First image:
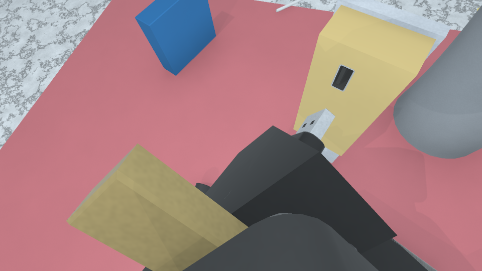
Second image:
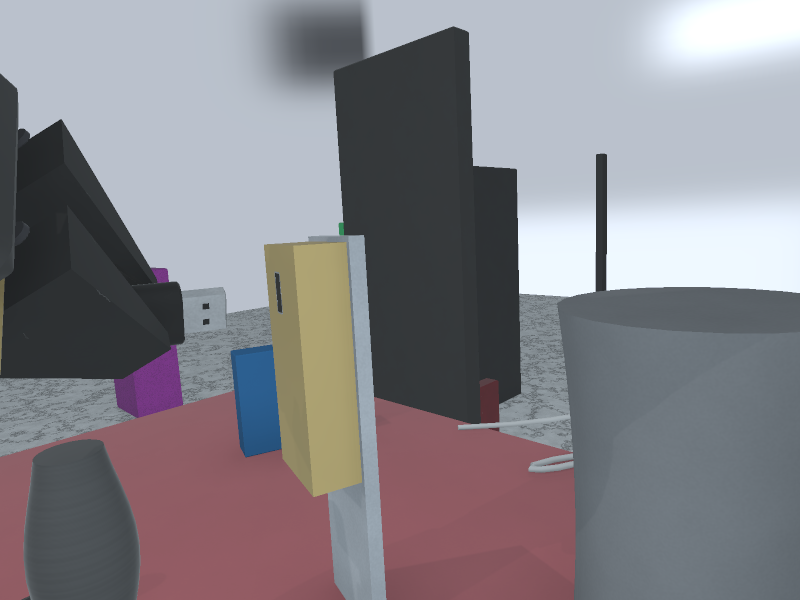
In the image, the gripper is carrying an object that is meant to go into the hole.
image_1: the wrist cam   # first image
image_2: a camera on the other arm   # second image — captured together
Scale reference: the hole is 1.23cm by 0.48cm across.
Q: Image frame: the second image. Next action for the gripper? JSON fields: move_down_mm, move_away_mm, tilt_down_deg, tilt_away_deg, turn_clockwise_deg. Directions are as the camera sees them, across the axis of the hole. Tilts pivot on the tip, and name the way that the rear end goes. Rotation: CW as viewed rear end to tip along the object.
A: {"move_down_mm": -2.6, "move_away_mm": 0.4, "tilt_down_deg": 0, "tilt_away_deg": 0, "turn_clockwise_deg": -25}

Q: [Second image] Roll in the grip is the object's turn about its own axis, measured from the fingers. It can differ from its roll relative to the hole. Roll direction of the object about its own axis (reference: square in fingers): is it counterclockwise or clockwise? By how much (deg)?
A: counterclockwise, 14°
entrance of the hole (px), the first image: [342, 78]
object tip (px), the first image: [320, 116]
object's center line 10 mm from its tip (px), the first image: [306, 137]
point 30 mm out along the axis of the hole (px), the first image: [301, 140]
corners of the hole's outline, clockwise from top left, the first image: [340, 65], [353, 70], [343, 90], [331, 85]
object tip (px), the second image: [224, 307]
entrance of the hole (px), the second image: [278, 292]
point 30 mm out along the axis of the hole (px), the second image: [175, 304]
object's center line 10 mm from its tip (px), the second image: [188, 311]
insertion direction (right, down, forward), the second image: [0.88, -0.11, 0.47]
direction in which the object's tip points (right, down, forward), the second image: [0.88, -0.11, 0.47]
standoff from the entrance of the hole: 16.6 mm
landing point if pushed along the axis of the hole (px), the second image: [280, 301]
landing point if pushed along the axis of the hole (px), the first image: [341, 83]
